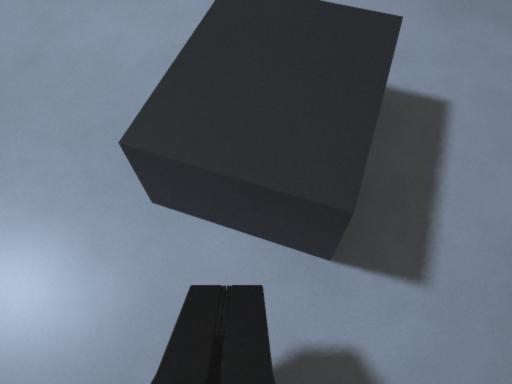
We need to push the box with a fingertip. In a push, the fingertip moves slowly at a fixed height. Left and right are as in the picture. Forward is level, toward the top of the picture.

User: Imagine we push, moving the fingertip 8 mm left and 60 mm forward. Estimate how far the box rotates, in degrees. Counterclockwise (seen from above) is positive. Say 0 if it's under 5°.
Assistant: -9
